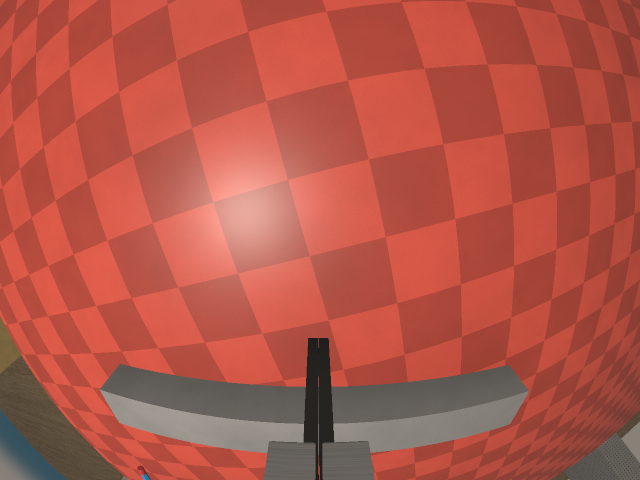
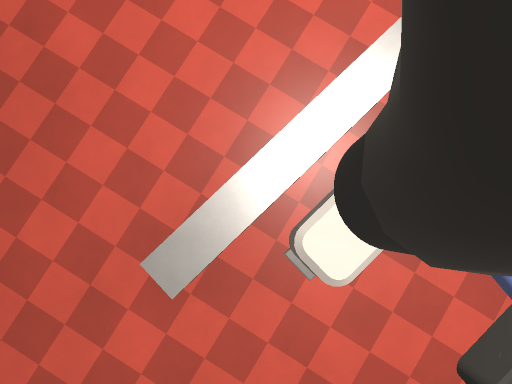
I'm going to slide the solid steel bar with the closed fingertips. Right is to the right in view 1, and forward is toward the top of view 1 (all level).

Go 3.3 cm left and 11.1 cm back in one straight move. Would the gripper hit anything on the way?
Yes.
